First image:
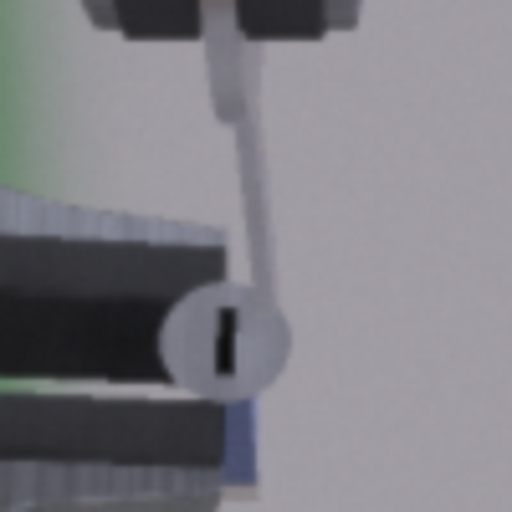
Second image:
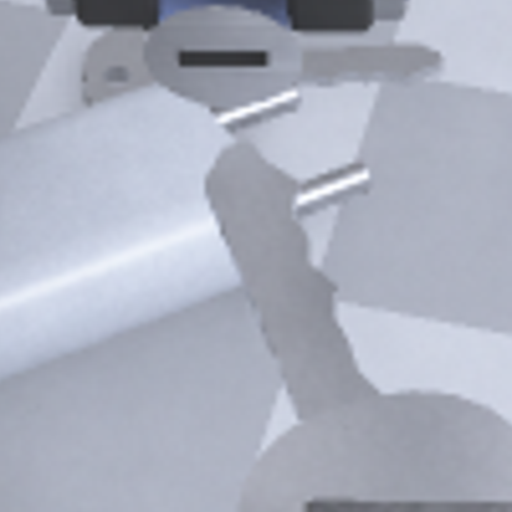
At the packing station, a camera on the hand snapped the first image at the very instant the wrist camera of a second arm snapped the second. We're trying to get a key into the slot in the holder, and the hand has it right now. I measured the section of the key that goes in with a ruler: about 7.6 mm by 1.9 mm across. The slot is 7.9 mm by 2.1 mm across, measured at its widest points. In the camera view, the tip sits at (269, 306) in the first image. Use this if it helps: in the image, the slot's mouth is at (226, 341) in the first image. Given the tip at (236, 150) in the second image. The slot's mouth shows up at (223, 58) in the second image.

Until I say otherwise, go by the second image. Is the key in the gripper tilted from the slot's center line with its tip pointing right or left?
left
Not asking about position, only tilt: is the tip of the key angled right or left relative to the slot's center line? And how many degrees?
21° left
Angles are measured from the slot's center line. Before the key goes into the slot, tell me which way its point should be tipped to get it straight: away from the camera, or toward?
Toward
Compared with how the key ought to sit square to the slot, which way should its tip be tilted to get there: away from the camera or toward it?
Toward it
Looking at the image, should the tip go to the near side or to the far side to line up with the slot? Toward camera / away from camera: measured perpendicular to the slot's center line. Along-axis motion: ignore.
near side
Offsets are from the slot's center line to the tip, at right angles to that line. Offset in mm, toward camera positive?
-4.5 mm
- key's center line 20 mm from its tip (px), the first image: (253, 158)
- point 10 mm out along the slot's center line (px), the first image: (222, 302)
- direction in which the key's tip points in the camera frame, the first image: [0.03, 0.72, 0.69]
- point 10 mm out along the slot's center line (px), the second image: (215, 152)
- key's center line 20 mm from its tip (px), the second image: (313, 328)
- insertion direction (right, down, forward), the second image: [0.01, -0.83, 0.55]
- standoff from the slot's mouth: 6.4 mm
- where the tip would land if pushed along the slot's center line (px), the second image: (240, 92)
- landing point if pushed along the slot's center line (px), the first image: (271, 330)
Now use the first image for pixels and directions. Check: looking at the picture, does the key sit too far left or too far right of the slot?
Too far right
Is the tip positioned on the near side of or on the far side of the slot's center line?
far side
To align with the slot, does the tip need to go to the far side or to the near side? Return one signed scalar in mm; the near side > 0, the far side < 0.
0.7
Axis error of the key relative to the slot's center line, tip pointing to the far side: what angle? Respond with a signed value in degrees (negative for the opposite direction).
-22
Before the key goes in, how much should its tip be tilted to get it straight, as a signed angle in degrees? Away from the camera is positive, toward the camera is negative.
+22°
